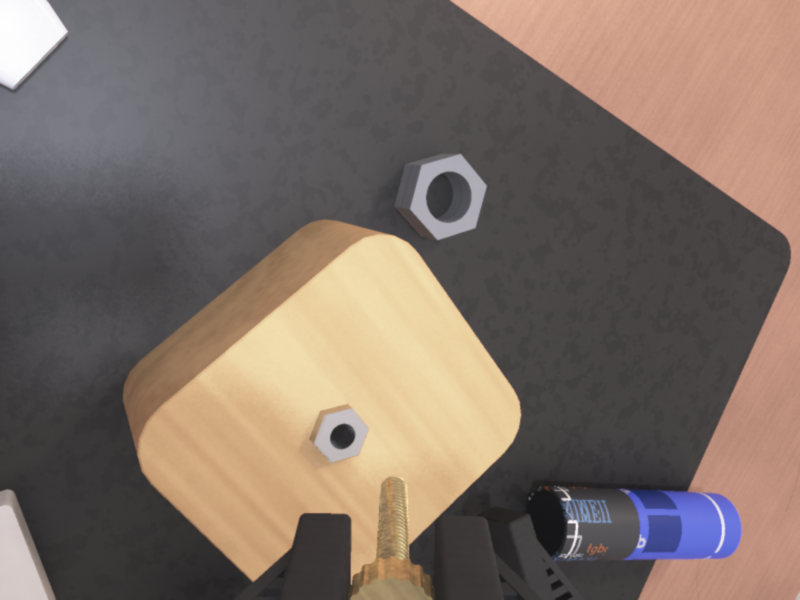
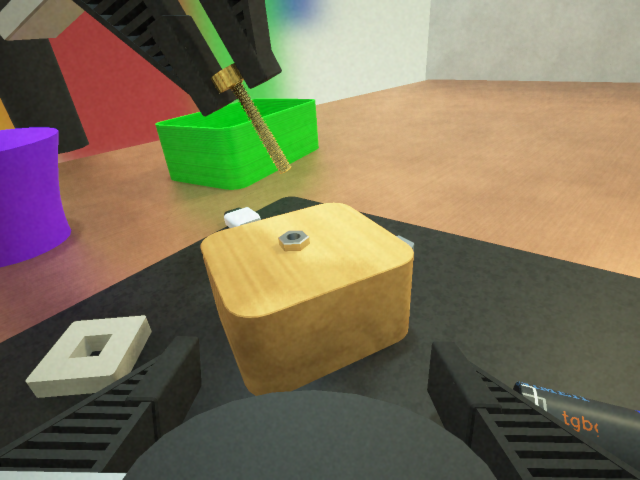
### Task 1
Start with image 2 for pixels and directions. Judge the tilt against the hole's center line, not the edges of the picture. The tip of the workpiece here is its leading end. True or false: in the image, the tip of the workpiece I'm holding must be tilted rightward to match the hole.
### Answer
False
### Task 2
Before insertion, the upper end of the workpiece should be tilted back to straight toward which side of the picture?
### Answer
Right
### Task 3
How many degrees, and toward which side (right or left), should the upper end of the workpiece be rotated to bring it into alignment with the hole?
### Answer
23° to the right
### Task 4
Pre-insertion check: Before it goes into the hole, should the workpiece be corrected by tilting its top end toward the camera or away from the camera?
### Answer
Its top end should be tilted 6° toward the camera.
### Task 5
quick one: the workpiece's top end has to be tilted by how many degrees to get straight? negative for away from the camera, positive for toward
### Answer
+6°
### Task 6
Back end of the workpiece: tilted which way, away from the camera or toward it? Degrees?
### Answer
Away from the camera, 6°
